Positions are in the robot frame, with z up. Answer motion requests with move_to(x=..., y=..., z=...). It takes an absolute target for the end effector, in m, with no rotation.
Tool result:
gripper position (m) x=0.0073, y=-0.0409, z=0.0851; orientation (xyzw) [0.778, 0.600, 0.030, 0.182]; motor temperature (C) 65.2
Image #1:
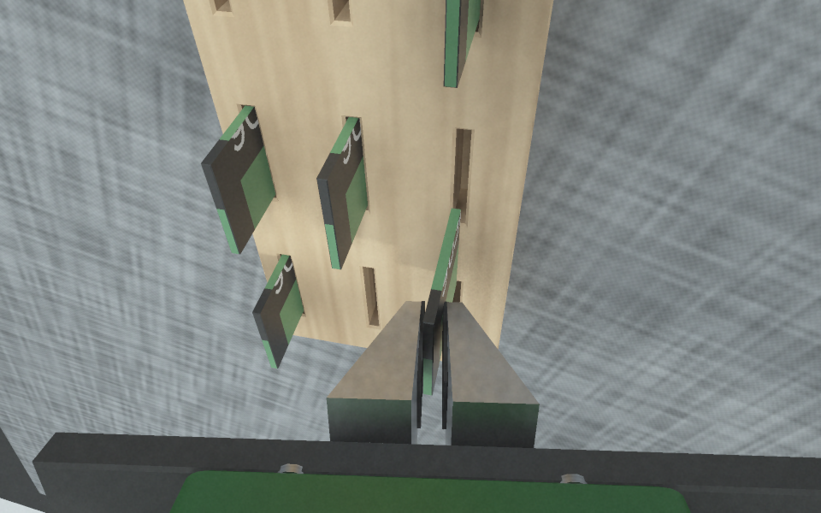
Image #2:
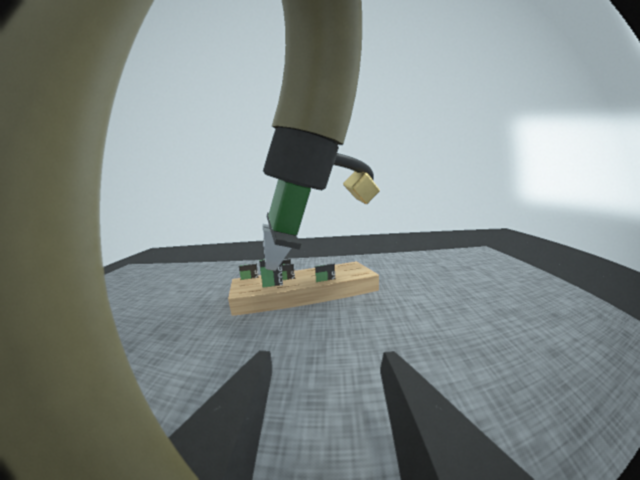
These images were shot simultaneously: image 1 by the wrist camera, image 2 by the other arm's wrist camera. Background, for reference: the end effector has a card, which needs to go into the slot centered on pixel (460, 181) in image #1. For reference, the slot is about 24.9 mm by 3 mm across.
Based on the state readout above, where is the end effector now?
x=0.0073, y=-0.0409, z=0.0851

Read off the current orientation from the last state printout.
[0.778, 0.600, 0.030, 0.182]

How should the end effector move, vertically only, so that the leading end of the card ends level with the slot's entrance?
move_to(x=0.0073, y=-0.0409, z=0.0827)
